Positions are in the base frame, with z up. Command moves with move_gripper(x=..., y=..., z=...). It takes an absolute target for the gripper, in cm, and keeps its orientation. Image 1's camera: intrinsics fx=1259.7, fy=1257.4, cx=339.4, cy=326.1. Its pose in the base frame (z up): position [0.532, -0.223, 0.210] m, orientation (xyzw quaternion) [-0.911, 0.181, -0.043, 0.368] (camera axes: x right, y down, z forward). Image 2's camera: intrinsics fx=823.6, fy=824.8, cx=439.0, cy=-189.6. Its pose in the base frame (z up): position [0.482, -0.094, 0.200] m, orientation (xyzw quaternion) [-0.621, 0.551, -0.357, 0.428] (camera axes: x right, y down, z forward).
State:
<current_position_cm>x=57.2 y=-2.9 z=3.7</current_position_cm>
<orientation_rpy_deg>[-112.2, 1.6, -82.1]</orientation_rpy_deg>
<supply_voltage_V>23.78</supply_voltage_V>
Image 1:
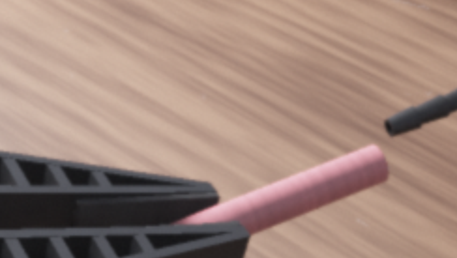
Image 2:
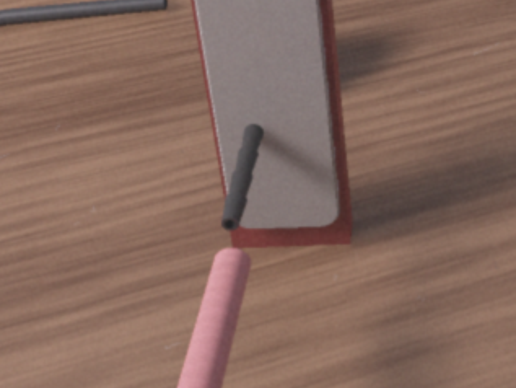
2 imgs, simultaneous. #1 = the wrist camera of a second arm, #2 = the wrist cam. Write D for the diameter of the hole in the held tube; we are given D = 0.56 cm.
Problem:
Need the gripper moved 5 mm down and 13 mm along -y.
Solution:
move_gripper(x=57.2, y=-4.2, z=3.2)
